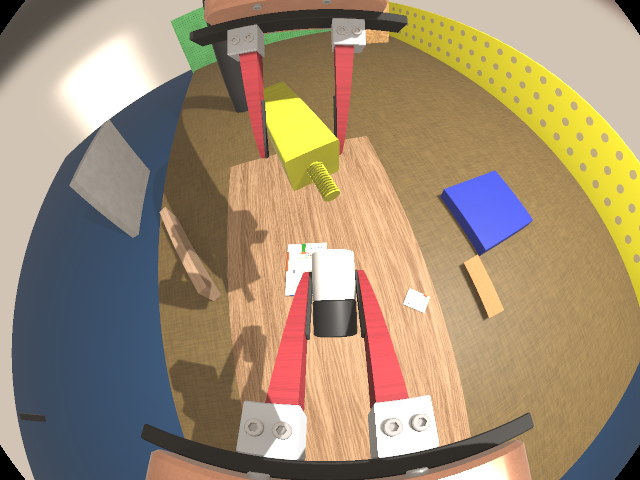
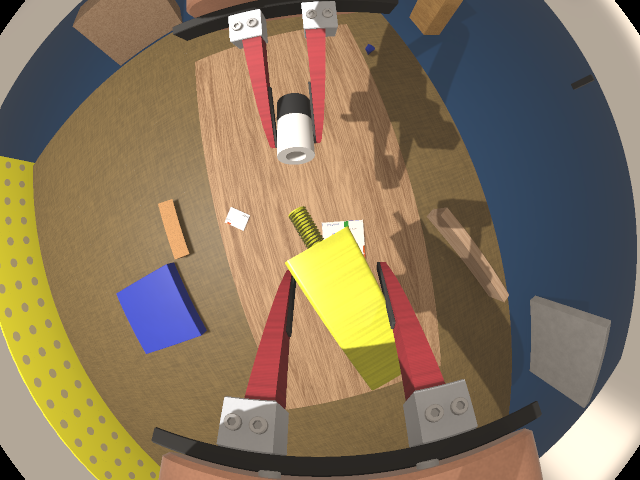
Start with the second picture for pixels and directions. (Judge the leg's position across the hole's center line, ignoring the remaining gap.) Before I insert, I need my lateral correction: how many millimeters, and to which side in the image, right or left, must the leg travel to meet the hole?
1.2 mm, right
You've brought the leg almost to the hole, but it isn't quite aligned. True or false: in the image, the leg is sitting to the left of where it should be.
True
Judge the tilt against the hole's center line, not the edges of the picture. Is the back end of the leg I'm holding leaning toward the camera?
Yes.
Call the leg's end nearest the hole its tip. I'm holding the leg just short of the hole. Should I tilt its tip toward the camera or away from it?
Toward the camera.
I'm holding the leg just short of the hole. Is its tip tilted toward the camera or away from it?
Away from the camera.
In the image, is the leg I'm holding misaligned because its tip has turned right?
No
